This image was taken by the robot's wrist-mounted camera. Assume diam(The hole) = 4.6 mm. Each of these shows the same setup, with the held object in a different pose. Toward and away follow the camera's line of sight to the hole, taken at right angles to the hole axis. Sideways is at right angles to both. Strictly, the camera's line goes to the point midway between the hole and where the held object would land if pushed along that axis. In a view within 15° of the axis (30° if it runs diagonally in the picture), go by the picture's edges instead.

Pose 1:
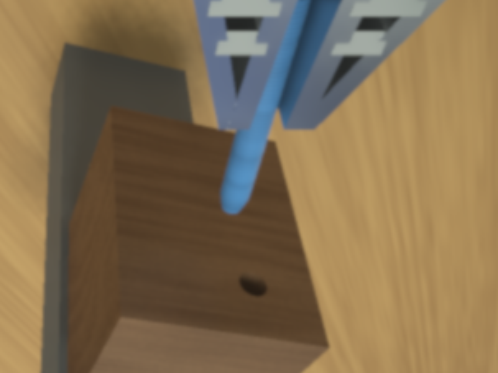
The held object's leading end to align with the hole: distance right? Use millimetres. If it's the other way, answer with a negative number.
+9.3
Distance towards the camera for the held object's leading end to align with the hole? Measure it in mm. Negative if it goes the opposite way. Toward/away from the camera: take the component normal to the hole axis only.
+3.2
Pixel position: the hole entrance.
x=253, y=284

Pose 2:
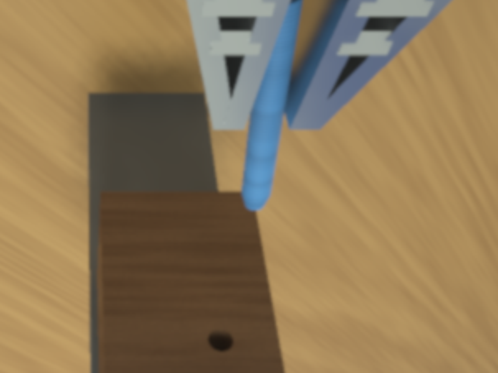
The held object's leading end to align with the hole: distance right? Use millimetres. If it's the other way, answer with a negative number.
+2.7
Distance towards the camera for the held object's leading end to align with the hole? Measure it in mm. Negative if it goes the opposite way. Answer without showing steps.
+6.6
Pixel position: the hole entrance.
x=220, y=340

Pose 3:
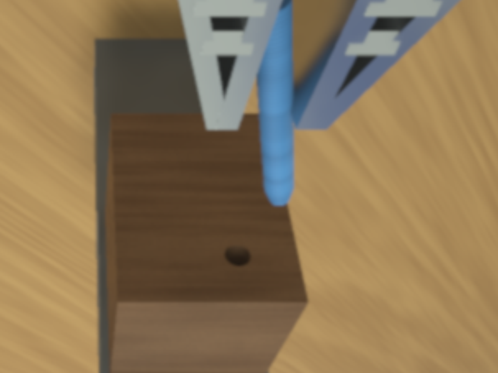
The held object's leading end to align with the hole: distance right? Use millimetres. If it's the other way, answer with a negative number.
-2.9
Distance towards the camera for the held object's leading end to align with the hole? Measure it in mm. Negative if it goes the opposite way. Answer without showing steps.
-2.3
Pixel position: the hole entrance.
x=237, y=255
